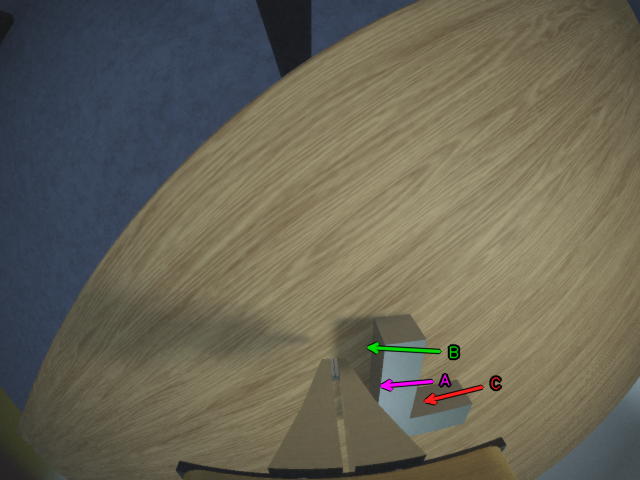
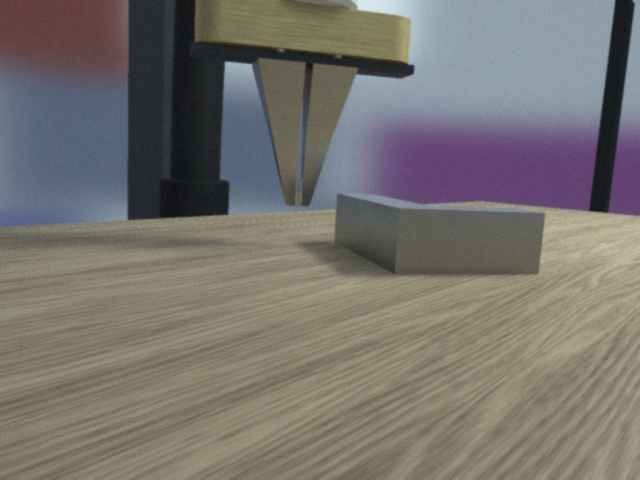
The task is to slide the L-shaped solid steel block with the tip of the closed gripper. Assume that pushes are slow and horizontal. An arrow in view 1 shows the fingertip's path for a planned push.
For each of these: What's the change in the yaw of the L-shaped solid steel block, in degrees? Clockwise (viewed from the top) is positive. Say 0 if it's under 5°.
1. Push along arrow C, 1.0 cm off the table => 15
